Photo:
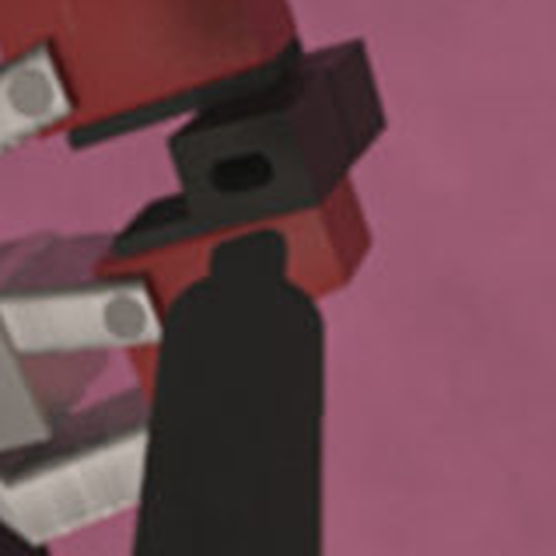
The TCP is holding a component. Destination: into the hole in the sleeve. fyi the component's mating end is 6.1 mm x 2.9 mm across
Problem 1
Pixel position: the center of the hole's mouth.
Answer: (240, 173)
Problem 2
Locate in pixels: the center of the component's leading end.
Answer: (248, 249)
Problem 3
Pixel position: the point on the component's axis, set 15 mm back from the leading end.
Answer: (239, 374)
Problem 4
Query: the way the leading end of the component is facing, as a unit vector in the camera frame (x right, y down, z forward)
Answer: [0.08, -0.68, 0.73]
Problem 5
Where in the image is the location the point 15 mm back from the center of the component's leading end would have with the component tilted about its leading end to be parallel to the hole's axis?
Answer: (173, 332)
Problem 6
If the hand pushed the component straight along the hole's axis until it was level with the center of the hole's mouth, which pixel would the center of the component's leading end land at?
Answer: (349, 137)
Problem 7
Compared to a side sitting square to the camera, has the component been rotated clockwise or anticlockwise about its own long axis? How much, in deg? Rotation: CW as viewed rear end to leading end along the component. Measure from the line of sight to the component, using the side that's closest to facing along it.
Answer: anticlockwise, 25 degrees
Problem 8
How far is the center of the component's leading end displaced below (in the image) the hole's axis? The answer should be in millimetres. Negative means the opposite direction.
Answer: -4.6
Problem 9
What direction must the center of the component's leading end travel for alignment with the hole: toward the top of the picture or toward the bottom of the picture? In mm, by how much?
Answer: down, 4.6 mm
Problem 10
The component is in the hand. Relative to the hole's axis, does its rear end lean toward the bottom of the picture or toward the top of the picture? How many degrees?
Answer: down, 11 degrees
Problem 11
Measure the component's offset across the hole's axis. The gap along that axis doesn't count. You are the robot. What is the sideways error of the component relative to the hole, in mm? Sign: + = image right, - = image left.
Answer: +9.8 mm
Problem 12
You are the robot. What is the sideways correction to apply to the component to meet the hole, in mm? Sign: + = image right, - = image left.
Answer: -9.8 mm
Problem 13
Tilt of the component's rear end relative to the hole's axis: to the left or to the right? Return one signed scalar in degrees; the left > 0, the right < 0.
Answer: -17
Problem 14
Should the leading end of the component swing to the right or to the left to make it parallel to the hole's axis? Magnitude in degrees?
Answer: right, 17 degrees
